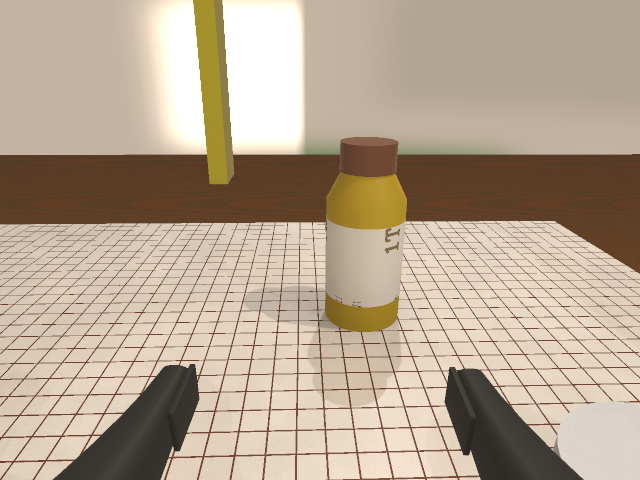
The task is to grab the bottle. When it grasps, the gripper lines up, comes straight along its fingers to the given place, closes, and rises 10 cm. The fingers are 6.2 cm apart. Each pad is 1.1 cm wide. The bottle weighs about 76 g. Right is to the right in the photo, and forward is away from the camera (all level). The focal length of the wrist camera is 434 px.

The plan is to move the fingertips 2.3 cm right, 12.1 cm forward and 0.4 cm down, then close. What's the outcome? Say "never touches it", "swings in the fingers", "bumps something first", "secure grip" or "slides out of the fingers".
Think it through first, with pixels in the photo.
Open fingertips: [304, 229] and [426, 230]
Their height above the table: 5.2 cm
Way in: clear.
The fingers overlap it by 1.5 cm from their tips.
Width at the pads: 3.8 cm
Once gripped, the pads press on it about 15° from head-on.
Weight: about 76 g
Center of mass: [364, 242]
The pads can hold that.
Answer: secure grip
